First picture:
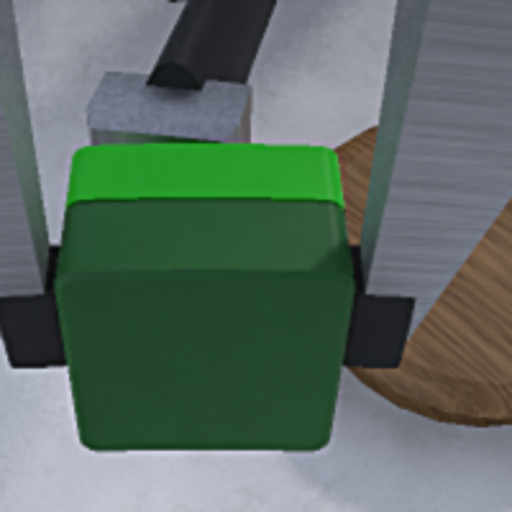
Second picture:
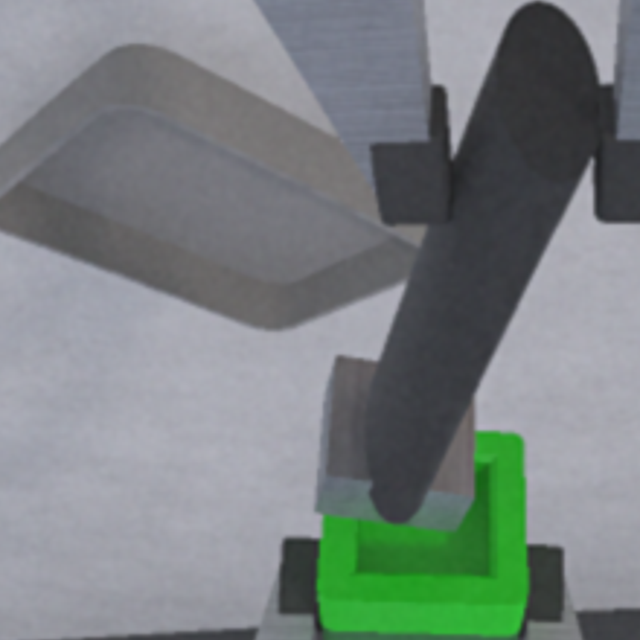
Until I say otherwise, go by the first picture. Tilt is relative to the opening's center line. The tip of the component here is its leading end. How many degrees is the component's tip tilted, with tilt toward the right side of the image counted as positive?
-12°
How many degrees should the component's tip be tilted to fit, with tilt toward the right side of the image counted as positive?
12°
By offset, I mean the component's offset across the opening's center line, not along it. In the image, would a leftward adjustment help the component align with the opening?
No
